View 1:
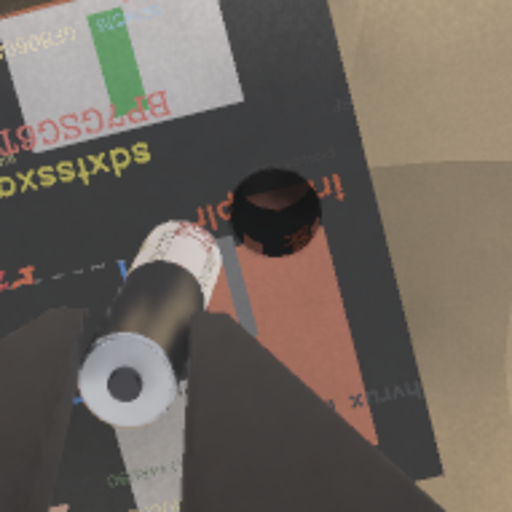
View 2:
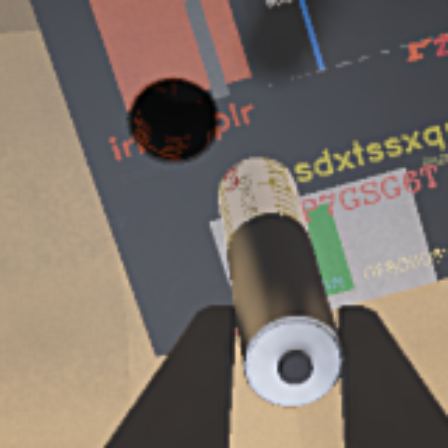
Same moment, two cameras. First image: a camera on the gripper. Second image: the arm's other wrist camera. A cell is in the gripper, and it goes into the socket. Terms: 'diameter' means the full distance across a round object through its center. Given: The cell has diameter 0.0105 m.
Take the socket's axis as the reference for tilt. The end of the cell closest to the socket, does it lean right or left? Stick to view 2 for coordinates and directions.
It leans left.

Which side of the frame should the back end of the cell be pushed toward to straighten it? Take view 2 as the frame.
Left

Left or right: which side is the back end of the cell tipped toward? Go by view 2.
Right

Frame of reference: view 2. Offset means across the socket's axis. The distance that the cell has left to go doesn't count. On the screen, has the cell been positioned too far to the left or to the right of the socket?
It has been positioned too far to the right.

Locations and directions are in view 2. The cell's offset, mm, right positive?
12.6 mm
